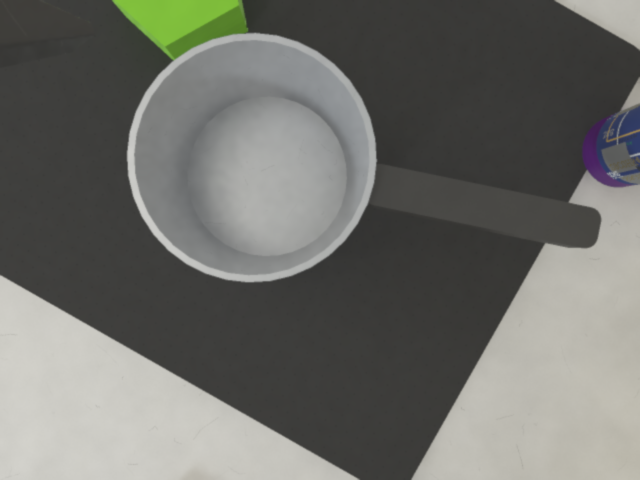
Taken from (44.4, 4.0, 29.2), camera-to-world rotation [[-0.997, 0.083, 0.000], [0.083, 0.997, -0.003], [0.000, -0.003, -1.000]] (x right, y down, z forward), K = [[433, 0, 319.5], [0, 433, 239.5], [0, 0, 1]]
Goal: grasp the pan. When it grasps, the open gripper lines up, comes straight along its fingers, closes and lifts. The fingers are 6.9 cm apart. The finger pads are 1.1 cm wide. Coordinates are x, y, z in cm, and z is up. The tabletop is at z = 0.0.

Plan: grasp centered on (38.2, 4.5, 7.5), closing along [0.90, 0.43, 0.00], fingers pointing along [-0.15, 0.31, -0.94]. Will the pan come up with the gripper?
No
